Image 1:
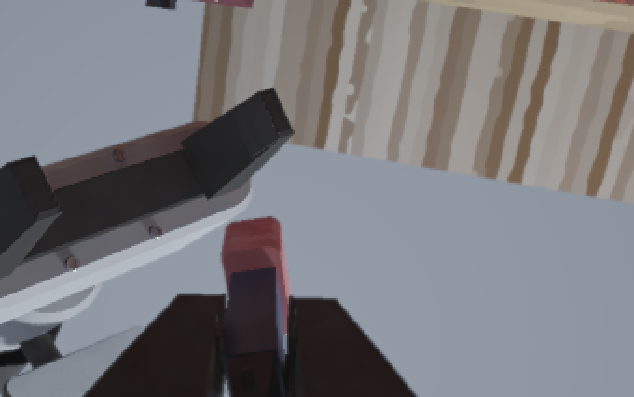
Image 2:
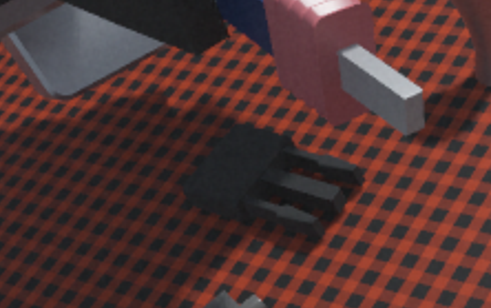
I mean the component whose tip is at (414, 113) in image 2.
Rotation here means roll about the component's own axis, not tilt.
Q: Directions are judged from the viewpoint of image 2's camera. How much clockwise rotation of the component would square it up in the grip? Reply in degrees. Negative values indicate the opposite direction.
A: -10

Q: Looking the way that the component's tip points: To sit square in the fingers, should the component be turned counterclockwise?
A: no

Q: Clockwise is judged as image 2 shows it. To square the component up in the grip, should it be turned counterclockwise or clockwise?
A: counterclockwise
